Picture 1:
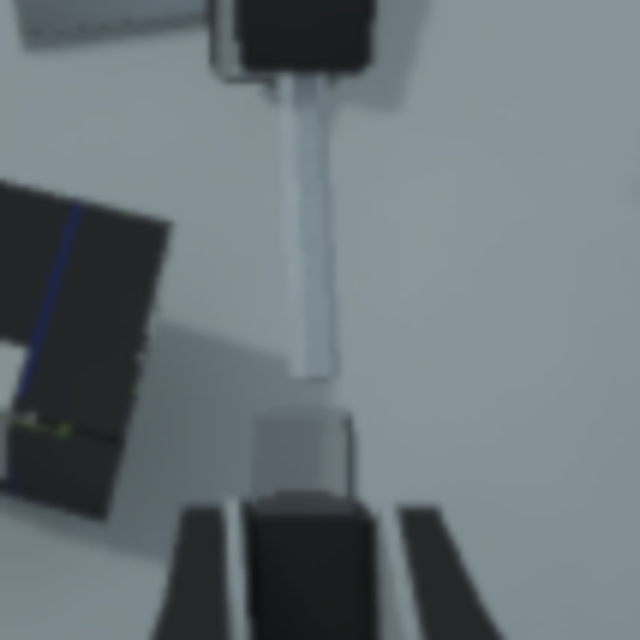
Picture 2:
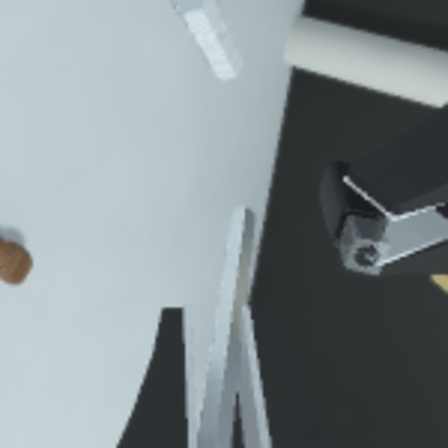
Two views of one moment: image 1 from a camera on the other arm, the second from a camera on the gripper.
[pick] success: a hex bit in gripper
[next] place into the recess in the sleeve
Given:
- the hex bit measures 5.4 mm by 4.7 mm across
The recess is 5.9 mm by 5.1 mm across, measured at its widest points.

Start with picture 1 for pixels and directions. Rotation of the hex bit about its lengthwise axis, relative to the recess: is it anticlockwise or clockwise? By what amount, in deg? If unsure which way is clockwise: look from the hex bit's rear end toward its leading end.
Unclear from this view: probably between 18° clockwise and 11° anticlockwise. I'd look again from closer, or from another side.
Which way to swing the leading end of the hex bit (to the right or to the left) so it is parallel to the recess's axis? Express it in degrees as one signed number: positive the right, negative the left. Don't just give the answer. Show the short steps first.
Leading end at (315, 381)
30 mm back along its center line: (303, 104)
If it were straight, that would be at (306, 98)
The difference has a component of 4.0 px to the left
At about 8.65 px/mm, that's 4.0 / 8.65 = 0.5 mm
Its rear end leans asin(0.5 / 30) = 1° that way, so its leading end points to the right
Final answer: -1
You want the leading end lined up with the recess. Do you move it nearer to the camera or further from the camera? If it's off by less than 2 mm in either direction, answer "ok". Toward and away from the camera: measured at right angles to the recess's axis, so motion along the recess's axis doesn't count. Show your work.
Picture 1: leading end at (315, 381), recess at (300, 410)
Picture 2: leading end at (243, 215), recess at (367, 256)
Let g be the gap along the axis, d the offset away from picture 1's camera, and s the offset to the right in picture 1
s ≈ 1.5 mm
In picture 1 it looks 2.9 mm out along the axis: 1.0 g + 0.08 d = 2.9
In picture 2 it looks -22.2 mm across the axis (right is positive): -0.81 d + 0.59 s = -22.2
Solving: g = 0.6 mm, d = 28.5 mm
Final answer: nearer
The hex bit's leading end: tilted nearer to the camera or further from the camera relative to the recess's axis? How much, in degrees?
8° nearer
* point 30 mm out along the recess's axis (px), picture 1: (291, 66)
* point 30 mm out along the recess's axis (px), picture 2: (405, 376)
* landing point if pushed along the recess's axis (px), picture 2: (243, 213)
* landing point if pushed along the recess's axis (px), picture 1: (316, 387)
